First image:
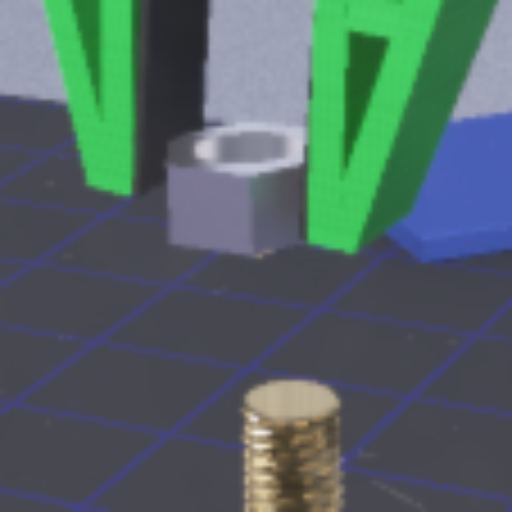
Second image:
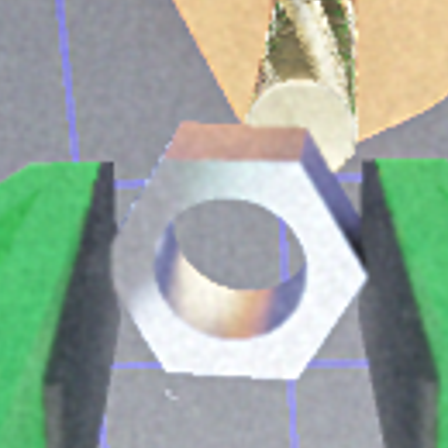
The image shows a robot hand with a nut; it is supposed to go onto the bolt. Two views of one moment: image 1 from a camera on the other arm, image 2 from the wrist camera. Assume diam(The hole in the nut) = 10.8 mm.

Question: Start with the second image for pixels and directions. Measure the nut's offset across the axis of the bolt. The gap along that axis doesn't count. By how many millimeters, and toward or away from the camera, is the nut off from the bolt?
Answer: 1.6 mm away from the camera.
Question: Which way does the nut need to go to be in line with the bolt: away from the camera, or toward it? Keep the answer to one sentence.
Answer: It needs to go toward the camera.
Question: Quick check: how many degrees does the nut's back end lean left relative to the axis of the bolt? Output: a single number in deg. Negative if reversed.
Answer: 1.9
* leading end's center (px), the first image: [251, 228]
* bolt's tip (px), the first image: [291, 398]
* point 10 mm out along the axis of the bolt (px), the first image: [289, 307]
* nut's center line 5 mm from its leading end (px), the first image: [248, 180]
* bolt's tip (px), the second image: [300, 133]
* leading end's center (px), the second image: [244, 225]
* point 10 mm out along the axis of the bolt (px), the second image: [295, 173]
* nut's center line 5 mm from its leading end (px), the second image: [236, 251]
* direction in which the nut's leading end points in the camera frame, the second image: [0.14, -0.29, 0.95]
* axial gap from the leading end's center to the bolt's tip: 18.3 mm
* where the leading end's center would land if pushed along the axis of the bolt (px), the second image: [260, 144]
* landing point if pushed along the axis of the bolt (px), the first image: [255, 396]
